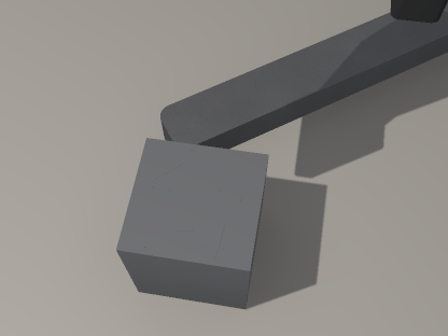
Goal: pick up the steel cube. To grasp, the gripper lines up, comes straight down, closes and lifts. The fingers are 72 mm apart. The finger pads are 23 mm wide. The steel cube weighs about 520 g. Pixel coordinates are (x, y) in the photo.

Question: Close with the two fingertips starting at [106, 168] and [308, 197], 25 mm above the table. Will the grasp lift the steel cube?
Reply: Yes.
